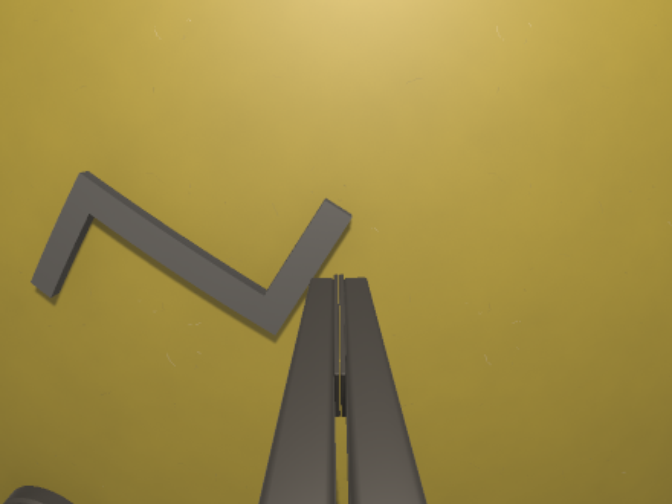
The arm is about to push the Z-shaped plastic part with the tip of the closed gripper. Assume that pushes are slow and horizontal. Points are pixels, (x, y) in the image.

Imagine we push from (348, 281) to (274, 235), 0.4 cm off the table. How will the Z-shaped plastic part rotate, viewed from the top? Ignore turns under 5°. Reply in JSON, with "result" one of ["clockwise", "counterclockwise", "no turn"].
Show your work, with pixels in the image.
In the image, it goes mostly left.
The center of mass is at (176, 252).
The push's line passes above the center of mass.
Pushing left, above the center of mass, turns it counterclockwise.
Answer: {"result": "counterclockwise"}
